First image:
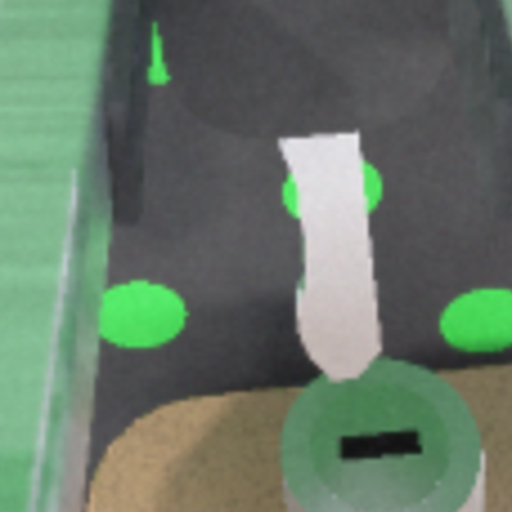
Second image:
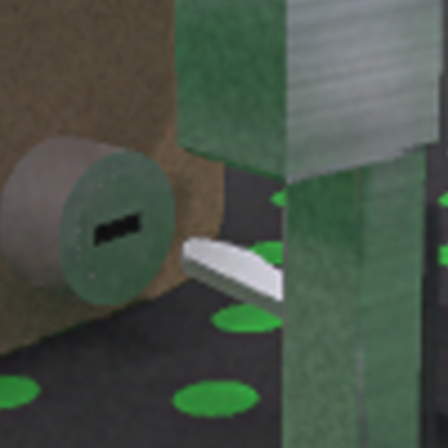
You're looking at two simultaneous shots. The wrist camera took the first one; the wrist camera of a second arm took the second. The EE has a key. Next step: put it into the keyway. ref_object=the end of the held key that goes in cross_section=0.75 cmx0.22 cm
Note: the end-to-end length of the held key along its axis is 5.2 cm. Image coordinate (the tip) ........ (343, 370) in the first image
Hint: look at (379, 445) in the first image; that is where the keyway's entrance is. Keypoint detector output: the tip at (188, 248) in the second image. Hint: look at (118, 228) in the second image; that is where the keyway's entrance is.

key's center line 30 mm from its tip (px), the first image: (311, 101)
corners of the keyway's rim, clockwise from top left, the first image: (337, 437), (418, 429), (422, 453), (340, 462)
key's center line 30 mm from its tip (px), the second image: (380, 338)
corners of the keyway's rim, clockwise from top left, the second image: (93, 226), (141, 210), (142, 230), (94, 246)
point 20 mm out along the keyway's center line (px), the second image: (234, 261)
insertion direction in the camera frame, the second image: [-0.73, -0.15, 0.67]
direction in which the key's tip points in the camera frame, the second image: [-0.73, -0.29, 0.62]
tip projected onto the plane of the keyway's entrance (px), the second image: (135, 233)
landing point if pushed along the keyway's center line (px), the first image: (349, 435)
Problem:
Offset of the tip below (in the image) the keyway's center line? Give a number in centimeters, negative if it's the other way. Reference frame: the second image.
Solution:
0.01
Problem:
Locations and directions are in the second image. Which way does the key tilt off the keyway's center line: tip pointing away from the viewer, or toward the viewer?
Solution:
toward
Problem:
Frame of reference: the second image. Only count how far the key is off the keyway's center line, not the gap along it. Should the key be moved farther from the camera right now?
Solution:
No
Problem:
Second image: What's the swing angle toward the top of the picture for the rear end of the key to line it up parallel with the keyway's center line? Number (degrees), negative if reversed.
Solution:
7
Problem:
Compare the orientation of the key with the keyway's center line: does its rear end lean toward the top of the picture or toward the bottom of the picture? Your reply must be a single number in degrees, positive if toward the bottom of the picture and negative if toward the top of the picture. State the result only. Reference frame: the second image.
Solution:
7
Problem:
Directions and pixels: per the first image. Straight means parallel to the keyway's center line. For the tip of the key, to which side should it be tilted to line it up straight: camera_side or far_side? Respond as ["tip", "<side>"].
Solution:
["tip", "far_side"]
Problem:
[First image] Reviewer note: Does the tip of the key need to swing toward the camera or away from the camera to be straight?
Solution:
The tip needs to swing 8° away from the camera.
